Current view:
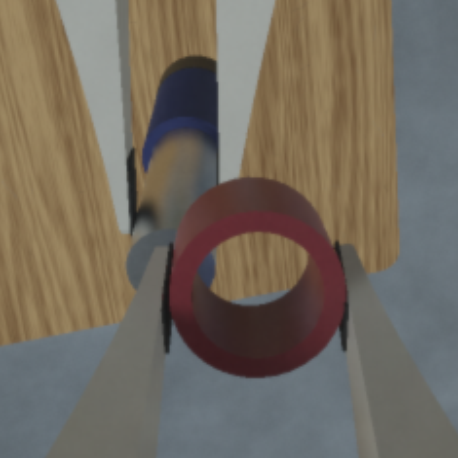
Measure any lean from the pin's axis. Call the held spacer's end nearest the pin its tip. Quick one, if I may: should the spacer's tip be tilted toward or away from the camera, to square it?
Toward
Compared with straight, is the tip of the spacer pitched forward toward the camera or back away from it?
The tip is pitched back away from the camera.
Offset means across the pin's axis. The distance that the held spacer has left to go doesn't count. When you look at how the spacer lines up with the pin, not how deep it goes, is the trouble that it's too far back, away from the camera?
No
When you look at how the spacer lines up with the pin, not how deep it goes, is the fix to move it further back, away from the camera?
Yes
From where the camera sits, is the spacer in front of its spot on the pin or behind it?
in front
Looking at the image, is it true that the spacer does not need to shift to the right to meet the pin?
Yes
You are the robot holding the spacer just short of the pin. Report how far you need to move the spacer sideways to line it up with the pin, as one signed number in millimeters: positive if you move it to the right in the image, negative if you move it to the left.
-14 mm
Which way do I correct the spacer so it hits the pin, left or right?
left
